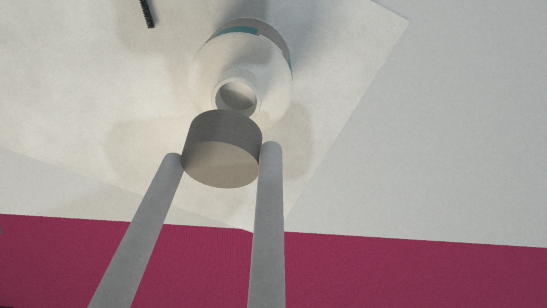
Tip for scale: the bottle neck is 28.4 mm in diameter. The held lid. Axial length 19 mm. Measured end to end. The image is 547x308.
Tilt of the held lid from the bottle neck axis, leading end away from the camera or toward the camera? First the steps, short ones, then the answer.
If it were straight, the held lid would be seen about 29° from end-on
It's seen about 49° from end-on
Its back end leans 49 - 29 = 20° away from the camera, so its leading end points toward the camera
=> toward
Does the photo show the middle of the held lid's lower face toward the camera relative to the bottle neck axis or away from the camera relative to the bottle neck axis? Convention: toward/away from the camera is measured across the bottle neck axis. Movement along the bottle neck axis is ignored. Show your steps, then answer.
Leading end at x=226, y=135, bottle neck at x=236, y=101
Gap along the axis ≈ 34.1 mm
Pushed straight on, it lands at x=235, y=106
Its miss has a component of 5.2 px away from the camera
Scale that way ≈ 1.65 px/mm
Offset = 5.2 / 1.65 = 3.2 mm
=> away
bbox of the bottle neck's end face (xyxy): [211, 77, 260, 123]
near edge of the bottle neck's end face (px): x=243, y=79
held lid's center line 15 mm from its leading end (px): x=221, y=160
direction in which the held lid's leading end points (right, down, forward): [0.05, -0.78, 0.62]
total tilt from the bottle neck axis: 20 degrees
